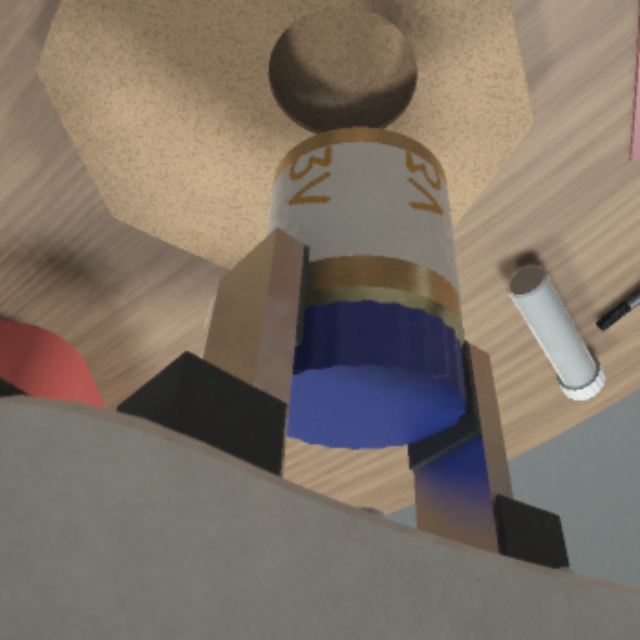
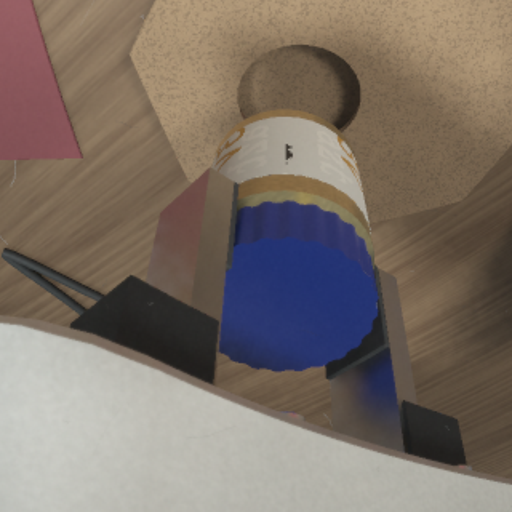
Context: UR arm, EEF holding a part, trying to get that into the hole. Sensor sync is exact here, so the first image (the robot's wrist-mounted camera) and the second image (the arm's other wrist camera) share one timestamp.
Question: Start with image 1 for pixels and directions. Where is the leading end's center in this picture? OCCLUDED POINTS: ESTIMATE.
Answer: (359, 183)
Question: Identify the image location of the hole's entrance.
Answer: (342, 76)
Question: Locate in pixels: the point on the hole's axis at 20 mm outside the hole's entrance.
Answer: (340, 116)
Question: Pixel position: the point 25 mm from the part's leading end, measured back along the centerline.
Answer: (360, 277)
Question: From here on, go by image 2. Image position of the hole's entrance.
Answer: (299, 98)
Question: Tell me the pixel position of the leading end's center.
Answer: (284, 170)
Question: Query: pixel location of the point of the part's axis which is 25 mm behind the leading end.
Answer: (284, 225)
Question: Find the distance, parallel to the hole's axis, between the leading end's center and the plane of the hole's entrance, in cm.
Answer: 4.05 cm
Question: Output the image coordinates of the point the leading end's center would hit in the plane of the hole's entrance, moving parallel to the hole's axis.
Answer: (284, 86)
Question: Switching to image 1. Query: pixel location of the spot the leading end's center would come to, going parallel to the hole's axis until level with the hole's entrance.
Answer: (360, 91)
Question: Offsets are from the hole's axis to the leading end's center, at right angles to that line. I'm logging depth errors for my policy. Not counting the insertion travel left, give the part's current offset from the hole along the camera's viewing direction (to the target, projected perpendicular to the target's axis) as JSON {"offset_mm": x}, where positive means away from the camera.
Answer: {"offset_mm": 4.4}
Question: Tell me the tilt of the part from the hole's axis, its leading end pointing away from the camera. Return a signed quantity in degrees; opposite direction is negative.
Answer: -11
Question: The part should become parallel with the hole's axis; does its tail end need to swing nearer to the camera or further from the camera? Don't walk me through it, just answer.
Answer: nearer
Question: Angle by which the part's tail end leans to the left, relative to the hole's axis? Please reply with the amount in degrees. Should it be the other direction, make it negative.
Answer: -1
